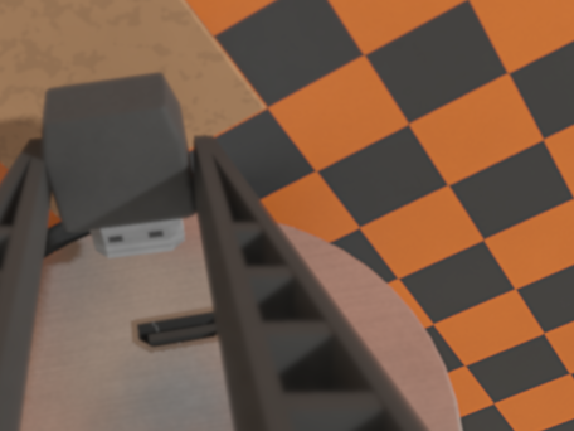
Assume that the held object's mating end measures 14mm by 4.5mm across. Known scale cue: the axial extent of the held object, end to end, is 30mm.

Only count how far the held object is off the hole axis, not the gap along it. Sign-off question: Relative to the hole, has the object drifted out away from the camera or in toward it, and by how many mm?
Out away from the camera, 5.2 mm
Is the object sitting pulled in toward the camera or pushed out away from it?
Pushed out away from the camera, 5.2 mm.
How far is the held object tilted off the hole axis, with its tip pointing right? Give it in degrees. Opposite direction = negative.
-1
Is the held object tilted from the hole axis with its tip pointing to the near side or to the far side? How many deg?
1 deg to the far side
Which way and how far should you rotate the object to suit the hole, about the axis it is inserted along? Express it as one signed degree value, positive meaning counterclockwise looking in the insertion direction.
+3°
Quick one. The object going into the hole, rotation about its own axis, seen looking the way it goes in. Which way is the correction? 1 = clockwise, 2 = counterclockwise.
2
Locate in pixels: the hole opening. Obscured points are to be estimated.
[182, 329]
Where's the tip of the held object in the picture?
[140, 244]
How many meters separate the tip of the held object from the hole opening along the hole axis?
0.0158 m
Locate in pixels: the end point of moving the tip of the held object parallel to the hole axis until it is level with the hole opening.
[157, 308]
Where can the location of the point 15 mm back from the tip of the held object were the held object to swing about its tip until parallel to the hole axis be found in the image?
[121, 174]
